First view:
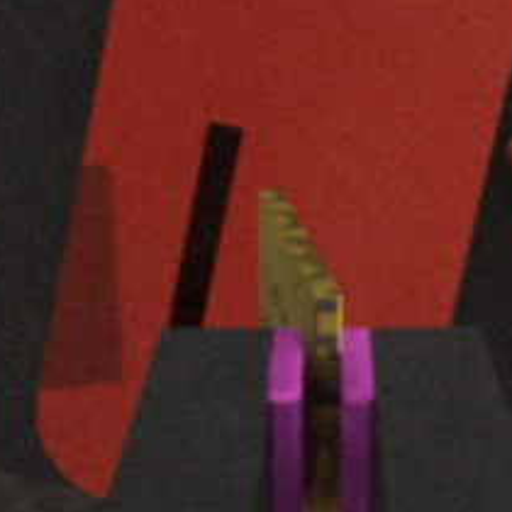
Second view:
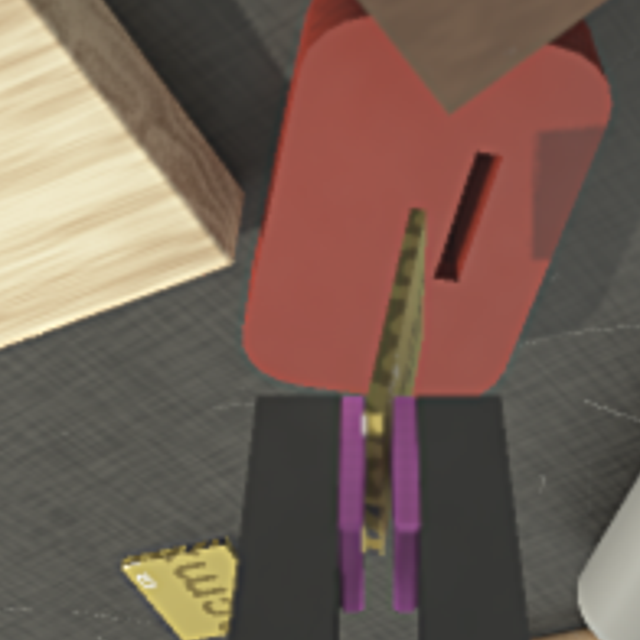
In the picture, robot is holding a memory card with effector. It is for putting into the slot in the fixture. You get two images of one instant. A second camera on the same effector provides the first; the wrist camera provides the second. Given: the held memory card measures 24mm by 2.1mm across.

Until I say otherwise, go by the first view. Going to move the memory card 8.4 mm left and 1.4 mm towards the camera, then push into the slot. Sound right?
Not yet. Tilt the memory card's rear end 10° left, pivoting on its leading end. Turn it 12° clockwise, as seen from its rear end. Then make that move, and guide it straight in.
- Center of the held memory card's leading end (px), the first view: (270, 303)
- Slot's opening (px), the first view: (202, 237)
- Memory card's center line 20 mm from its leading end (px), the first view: (303, 380)
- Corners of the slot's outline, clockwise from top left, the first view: (208, 121), (244, 128), (197, 351), (162, 344)
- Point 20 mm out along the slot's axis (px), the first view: (186, 293)
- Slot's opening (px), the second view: (466, 219)
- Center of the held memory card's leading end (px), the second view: (416, 275)
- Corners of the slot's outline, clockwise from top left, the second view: (476, 151), (503, 155), (458, 282), (432, 278)
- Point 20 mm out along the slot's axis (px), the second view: (478, 326)
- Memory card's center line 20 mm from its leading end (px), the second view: (391, 397)
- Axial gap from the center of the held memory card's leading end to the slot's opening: 13.9 mm
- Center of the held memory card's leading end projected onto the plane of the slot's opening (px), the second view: (413, 204)
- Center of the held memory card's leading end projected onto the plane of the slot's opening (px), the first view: (274, 264)
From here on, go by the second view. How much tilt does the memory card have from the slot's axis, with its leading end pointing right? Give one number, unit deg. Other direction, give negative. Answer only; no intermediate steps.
10
